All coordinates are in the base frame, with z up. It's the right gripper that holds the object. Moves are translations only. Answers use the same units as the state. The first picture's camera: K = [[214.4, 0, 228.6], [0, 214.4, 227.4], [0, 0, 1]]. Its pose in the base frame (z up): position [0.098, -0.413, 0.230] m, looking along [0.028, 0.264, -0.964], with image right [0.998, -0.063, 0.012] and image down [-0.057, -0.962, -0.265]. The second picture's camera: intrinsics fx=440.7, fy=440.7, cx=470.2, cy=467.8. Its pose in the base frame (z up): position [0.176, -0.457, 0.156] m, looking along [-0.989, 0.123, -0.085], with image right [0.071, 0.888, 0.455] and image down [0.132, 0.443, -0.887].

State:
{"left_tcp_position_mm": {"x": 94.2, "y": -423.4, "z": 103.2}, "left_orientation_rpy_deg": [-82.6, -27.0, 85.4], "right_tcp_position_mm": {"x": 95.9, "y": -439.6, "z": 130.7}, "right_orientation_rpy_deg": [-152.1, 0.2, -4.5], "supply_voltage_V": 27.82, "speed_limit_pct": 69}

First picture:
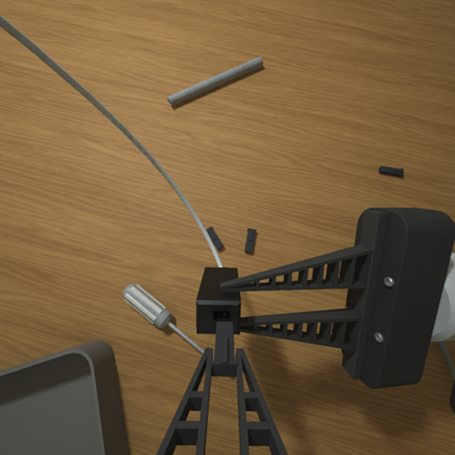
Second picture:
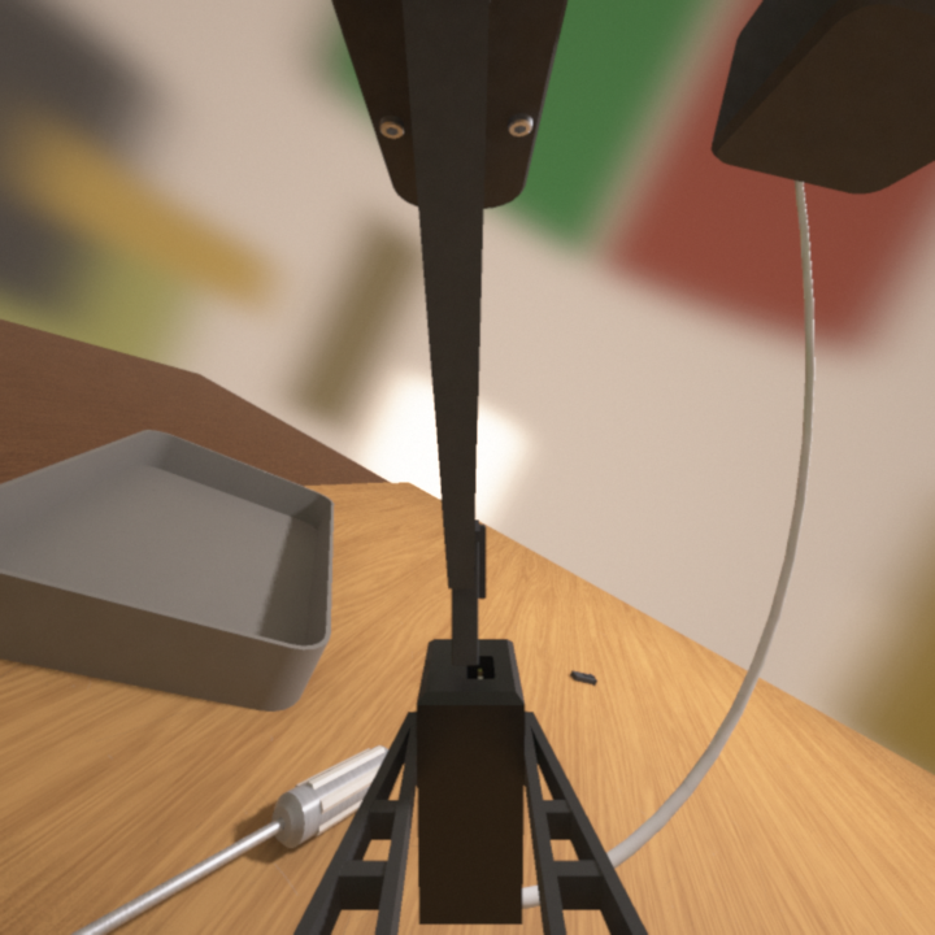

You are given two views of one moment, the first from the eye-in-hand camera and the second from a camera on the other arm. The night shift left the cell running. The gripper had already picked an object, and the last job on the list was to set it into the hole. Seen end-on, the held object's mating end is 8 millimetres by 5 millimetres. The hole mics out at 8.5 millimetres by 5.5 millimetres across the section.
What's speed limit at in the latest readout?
69%
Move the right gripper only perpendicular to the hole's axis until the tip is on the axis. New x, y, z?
{"x": 94.4, "y": -436.8, "z": 132.1}
